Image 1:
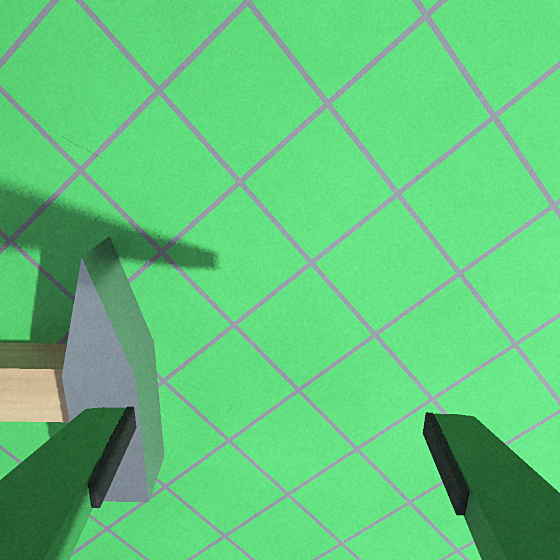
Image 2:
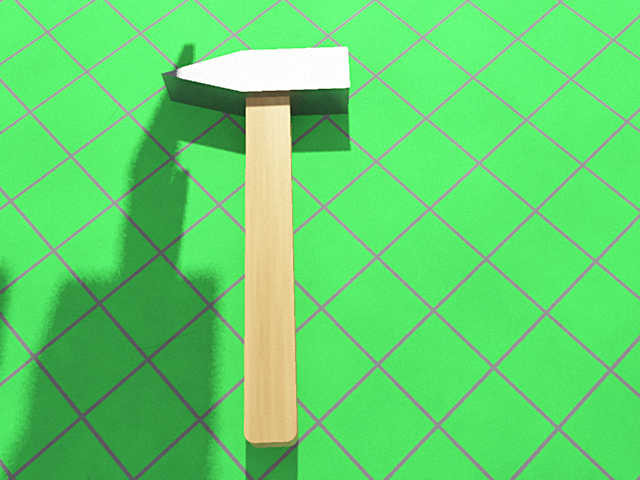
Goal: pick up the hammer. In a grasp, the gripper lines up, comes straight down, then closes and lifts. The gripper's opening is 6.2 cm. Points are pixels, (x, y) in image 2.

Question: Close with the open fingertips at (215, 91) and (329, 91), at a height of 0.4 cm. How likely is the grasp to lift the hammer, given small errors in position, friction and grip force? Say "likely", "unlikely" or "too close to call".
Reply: unlikely
